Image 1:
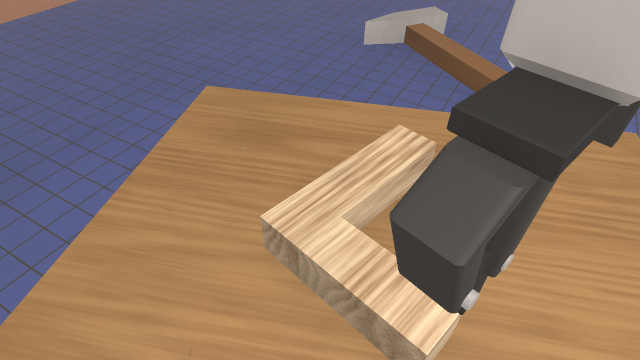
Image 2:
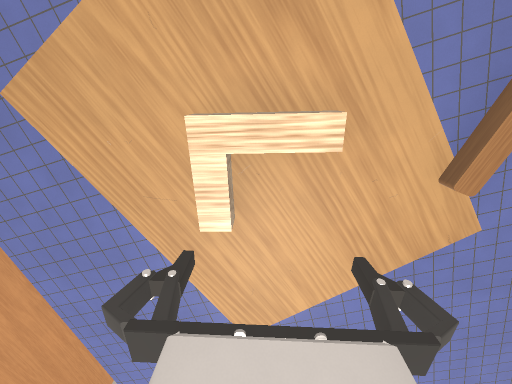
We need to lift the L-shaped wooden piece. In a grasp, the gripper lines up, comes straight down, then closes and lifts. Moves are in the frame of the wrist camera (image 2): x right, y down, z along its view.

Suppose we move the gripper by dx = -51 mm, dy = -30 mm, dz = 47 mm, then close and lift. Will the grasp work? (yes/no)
yes

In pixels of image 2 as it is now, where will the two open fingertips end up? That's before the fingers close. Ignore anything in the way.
(151, 209) and (272, 213)

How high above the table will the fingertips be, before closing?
6 mm

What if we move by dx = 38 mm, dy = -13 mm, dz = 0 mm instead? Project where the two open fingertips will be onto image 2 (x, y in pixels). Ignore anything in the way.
(249, 238) and (408, 244)
